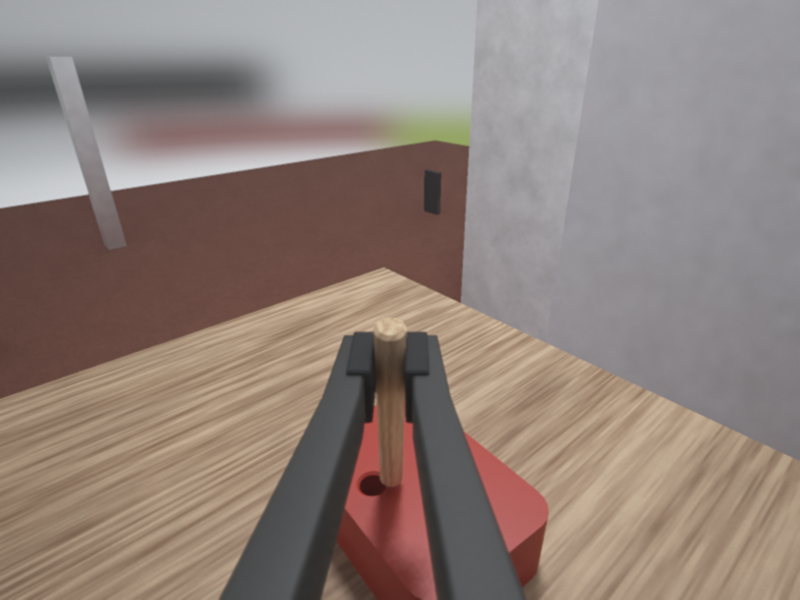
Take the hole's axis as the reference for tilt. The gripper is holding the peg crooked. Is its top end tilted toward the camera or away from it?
toward
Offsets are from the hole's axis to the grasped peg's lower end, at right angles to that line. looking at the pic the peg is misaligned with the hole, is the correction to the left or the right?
to the left
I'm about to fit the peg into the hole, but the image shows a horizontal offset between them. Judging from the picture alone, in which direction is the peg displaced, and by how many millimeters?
Right, 7.3 mm.
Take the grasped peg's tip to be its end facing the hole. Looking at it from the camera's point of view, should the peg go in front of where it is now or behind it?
behind
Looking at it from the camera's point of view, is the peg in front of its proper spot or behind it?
front
